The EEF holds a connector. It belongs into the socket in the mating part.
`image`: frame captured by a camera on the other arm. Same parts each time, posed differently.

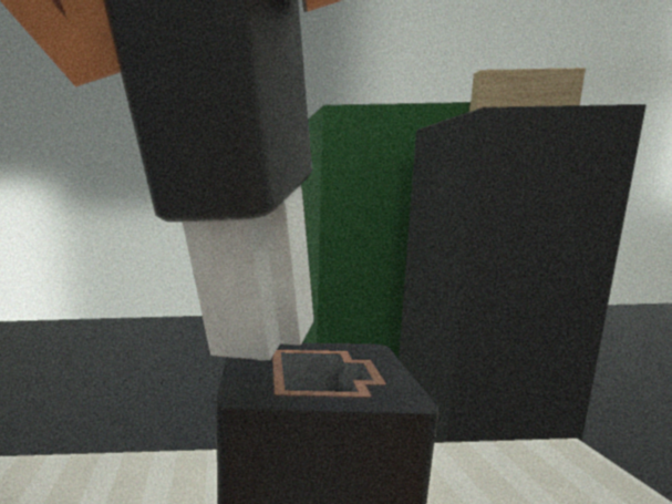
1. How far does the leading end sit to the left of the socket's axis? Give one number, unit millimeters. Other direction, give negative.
6

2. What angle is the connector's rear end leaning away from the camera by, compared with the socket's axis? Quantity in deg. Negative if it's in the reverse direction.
-14

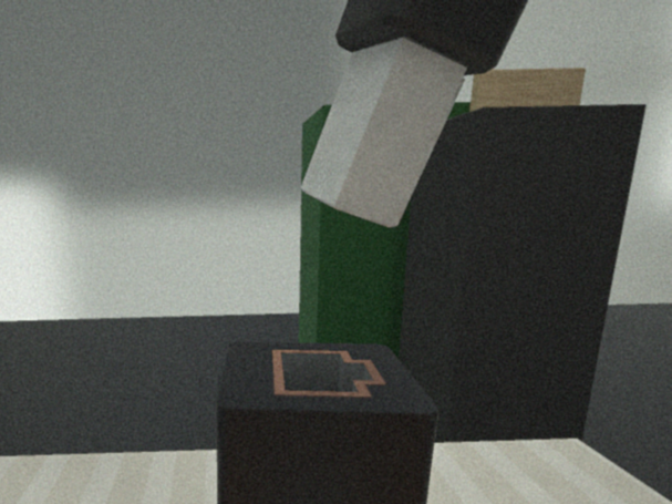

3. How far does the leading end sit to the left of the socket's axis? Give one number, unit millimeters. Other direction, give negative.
-2

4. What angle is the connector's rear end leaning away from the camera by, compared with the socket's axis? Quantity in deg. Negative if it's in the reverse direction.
-2

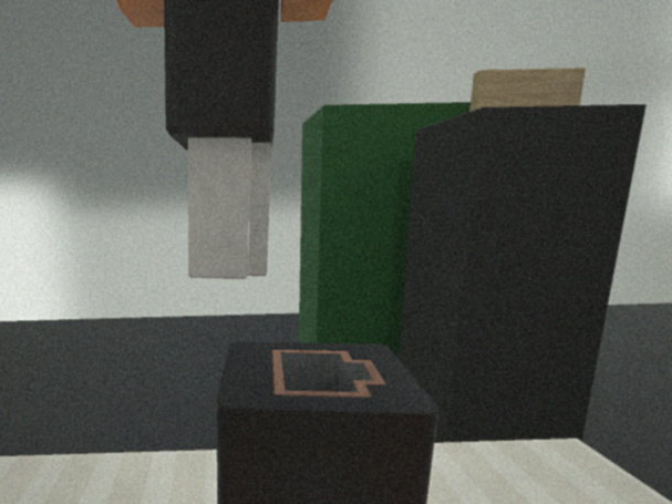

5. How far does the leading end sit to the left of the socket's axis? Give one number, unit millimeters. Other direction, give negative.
11

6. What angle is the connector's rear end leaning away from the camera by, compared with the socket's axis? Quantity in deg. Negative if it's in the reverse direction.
2

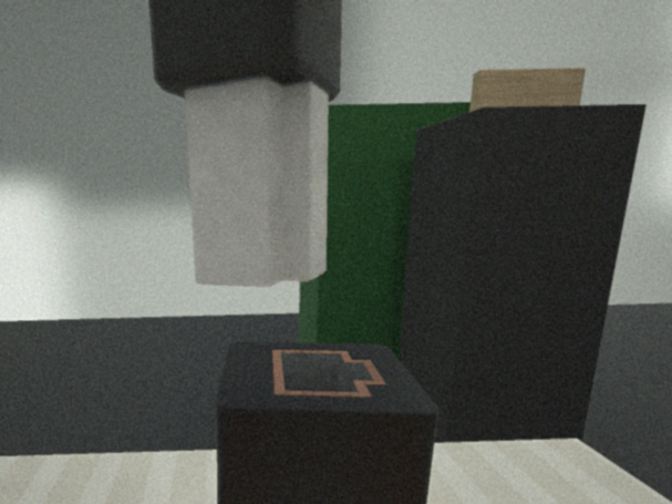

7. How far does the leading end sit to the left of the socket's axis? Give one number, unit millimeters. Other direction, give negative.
6

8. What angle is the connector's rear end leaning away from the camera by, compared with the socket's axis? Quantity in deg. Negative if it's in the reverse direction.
1
